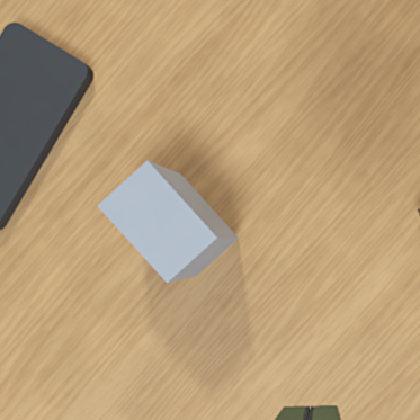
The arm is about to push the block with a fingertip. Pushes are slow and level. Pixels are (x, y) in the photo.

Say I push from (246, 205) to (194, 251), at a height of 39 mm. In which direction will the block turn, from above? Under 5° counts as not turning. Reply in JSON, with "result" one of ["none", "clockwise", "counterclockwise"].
{"result": "clockwise"}
